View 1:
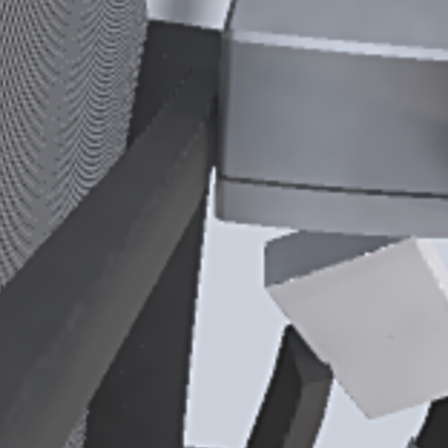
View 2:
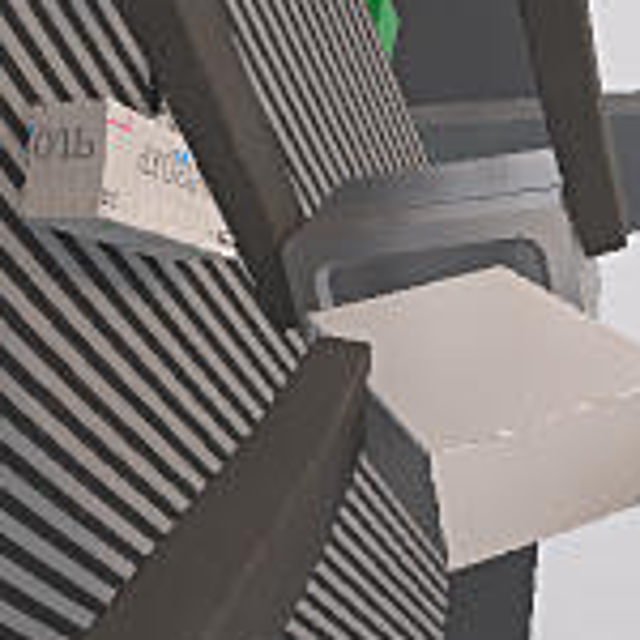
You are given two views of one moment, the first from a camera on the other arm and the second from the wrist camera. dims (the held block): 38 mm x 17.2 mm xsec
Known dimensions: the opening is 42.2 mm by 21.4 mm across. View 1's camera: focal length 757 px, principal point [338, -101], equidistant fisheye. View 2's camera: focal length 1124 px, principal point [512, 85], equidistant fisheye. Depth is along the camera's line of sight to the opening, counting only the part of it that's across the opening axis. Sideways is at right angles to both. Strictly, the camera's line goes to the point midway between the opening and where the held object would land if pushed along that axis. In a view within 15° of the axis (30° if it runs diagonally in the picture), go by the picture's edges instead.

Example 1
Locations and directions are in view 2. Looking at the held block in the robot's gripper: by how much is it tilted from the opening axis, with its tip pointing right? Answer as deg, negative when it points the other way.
-25
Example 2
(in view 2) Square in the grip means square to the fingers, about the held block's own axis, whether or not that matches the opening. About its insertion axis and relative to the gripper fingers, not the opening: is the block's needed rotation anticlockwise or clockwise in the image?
clockwise
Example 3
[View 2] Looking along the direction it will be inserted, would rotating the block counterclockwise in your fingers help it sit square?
No
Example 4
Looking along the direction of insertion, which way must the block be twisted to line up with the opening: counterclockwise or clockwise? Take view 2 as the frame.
counterclockwise
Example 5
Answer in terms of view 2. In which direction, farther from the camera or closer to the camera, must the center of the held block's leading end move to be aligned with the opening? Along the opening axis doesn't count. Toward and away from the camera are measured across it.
Farther
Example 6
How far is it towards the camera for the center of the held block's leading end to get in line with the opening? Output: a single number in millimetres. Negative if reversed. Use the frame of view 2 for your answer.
-1.8
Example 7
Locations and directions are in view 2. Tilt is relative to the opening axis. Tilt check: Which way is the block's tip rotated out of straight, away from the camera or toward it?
The tip is rotated 19° away from the camera.
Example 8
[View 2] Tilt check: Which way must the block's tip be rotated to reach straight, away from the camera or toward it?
The tip must be rotated 19° toward the camera.
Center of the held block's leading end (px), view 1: [335, 239]
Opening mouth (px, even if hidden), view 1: [345, 181]
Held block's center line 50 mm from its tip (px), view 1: [409, 353]
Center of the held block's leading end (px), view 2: [414, 333]
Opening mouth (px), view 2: [436, 310]
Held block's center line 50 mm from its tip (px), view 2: [530, 433]
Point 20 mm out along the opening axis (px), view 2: [416, 353]
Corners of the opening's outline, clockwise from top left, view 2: [321, 272], [533, 245], [552, 347], [345, 370]
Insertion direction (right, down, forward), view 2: [0.11, -0.20, 0.97]
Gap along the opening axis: 16.6 mm
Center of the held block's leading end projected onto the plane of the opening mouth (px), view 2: [430, 299]
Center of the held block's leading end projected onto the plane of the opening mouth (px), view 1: [343, 187]
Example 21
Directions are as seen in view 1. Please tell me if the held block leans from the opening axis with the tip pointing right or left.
Left
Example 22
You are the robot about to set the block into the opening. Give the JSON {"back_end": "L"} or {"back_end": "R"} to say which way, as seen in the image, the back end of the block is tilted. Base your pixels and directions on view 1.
{"back_end": "R"}
